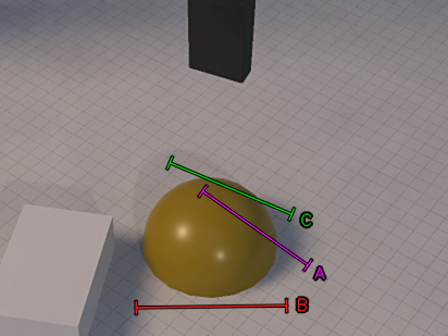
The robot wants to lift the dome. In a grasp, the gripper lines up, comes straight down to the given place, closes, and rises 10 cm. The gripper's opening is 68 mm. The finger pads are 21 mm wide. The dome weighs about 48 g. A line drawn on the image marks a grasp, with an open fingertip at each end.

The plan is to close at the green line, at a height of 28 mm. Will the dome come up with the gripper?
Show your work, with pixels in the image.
Open fingertips: [169, 162] and [291, 214]
Way in: clear.
The fingers overlap it by 6 mm from their tips.
They meet a corner or a slope.
That's too steep for friction to hold.
Answer: No.
